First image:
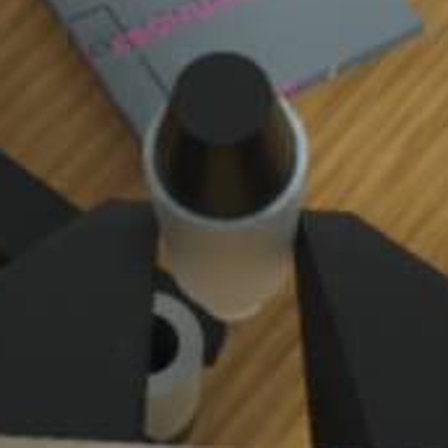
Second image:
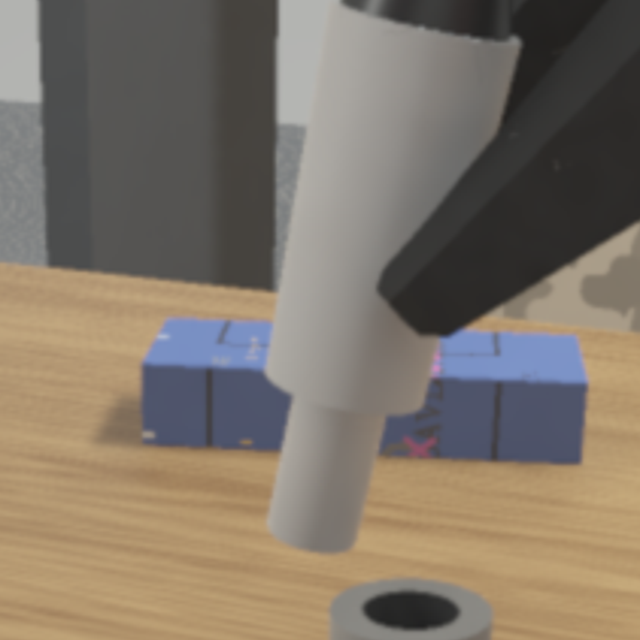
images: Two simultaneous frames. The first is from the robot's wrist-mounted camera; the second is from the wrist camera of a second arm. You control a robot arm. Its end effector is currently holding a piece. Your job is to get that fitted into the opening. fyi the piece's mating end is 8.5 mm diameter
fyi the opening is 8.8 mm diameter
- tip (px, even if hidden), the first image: (232, 289)
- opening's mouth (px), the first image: (145, 343)
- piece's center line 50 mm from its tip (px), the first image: (224, 139)
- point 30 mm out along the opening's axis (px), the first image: (147, 227)
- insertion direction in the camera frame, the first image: [-0.02, 0.54, 0.84]
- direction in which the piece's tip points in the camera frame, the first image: [0.05, 0.39, 0.92]
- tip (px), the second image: (311, 535)
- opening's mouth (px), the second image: (411, 610)
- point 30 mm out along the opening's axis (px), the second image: (421, 279)
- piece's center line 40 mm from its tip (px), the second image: (406, 104)
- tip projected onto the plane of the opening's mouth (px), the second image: (311, 572)
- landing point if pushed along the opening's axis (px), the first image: (230, 302)

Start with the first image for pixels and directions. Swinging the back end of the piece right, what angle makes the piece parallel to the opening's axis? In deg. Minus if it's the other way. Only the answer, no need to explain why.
+3.5

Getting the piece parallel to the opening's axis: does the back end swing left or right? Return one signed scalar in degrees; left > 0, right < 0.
-3.5

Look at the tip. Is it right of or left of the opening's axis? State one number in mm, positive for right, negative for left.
+10.4

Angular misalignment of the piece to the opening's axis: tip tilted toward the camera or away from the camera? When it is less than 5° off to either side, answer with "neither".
away

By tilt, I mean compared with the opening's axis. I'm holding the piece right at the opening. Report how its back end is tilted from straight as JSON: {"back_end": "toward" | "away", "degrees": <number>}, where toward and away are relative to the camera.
{"back_end": "toward", "degrees": 10.5}

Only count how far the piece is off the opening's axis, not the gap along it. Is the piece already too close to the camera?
No

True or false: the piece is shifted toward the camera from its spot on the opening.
False

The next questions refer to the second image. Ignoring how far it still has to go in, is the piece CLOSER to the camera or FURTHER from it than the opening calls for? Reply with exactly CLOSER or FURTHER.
FURTHER

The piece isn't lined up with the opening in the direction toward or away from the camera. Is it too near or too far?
Too far

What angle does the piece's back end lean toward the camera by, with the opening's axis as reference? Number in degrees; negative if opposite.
+0.5

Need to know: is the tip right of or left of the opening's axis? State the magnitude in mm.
left, 9.2 mm

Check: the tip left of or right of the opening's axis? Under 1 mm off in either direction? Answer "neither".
left
